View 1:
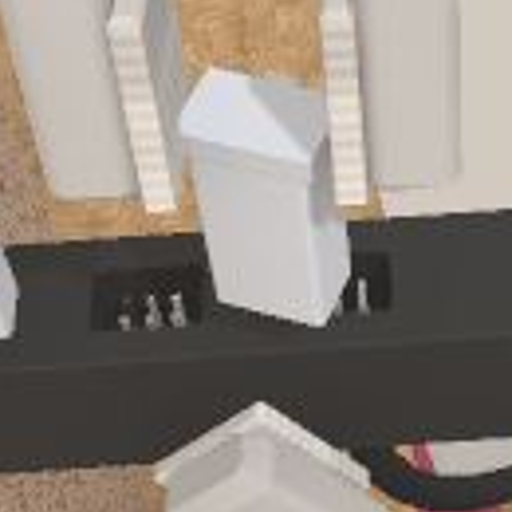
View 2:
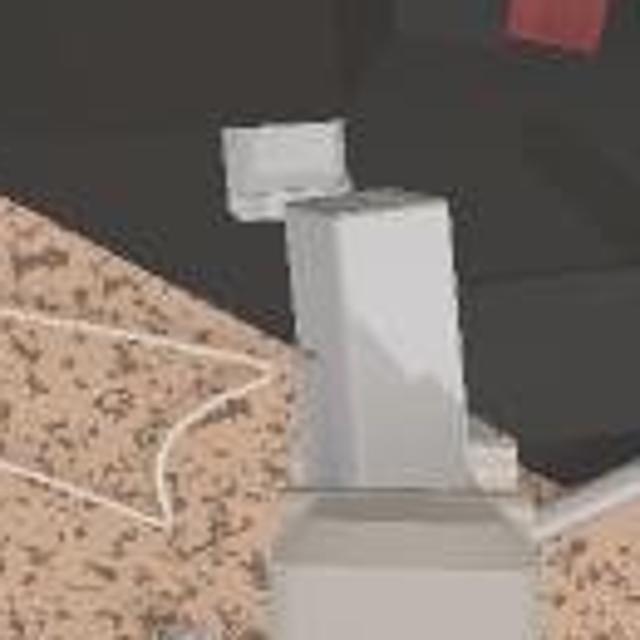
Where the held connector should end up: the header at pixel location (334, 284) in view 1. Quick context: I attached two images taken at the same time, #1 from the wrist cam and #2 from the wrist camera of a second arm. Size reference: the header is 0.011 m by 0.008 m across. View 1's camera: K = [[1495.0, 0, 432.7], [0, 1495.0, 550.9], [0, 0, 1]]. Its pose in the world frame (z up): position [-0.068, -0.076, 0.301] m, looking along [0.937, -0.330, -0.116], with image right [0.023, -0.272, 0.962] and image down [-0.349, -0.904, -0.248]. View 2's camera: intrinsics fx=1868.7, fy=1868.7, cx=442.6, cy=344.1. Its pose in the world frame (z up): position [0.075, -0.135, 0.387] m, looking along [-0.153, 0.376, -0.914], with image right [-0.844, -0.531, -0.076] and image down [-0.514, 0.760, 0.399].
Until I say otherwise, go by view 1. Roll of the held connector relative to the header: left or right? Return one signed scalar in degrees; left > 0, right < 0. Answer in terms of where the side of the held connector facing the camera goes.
22
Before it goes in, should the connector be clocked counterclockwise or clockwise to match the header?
counterclockwise
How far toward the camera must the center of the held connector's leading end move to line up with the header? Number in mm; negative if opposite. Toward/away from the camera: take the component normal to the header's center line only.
-7
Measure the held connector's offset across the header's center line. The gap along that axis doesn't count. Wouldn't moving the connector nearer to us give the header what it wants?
No
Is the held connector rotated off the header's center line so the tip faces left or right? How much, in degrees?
left, 1 deg
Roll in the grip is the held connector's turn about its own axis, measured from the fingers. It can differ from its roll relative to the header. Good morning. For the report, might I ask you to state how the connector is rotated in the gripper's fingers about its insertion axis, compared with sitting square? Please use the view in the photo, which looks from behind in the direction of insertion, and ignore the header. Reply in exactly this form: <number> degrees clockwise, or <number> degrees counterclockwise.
20 degrees clockwise
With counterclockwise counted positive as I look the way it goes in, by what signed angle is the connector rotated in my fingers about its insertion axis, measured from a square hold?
-20°
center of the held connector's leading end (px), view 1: (284, 286)
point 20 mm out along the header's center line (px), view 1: (311, 122)
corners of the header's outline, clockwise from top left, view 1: (278, 258), (389, 250), (392, 310), (278, 319)
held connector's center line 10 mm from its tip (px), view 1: (272, 205)
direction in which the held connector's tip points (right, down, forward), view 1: [0.02, 0.53, 0.84]
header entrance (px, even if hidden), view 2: (231, 90)
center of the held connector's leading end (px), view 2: (362, 199)
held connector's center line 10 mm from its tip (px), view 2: (378, 358)
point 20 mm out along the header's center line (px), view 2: (261, 419)
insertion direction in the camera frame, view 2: [-0.07, -0.98, -0.21]
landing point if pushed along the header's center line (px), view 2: (353, 77)
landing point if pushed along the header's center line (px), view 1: (294, 341)
